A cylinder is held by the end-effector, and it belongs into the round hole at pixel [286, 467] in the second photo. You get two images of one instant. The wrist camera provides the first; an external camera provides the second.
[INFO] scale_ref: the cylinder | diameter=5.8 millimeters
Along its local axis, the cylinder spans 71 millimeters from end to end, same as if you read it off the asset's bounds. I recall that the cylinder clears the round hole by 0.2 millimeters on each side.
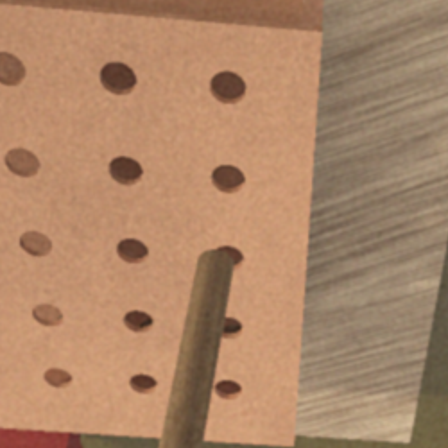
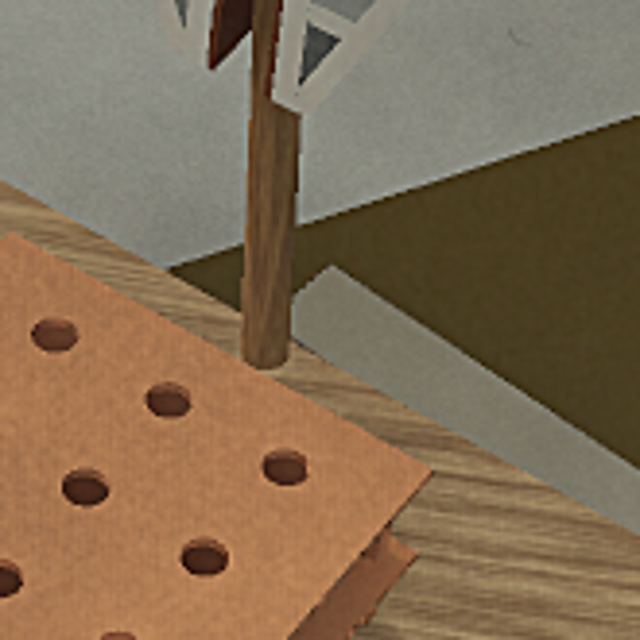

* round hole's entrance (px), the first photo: [228, 87]
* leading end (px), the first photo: [215, 263]
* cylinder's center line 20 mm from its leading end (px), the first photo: [198, 354]
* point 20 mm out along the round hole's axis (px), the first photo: [217, 158]
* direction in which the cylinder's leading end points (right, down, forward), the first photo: [0.05, -0.79, 0.61]
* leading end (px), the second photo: [264, 352]
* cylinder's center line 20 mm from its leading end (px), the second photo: [269, 239]
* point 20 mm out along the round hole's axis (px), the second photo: [299, 366]
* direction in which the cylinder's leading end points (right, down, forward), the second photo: [-0.02, 0.69, 0.72]
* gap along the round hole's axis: 32.8 mm
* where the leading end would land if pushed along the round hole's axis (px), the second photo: [244, 521]
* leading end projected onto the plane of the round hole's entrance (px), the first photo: [232, 142]

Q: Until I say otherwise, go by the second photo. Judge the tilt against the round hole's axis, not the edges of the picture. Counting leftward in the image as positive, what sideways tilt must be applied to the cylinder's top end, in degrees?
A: -3°

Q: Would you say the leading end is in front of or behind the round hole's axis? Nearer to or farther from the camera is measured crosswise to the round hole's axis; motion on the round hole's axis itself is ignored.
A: in front

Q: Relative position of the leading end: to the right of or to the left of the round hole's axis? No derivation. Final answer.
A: left

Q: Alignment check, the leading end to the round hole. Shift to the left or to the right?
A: right
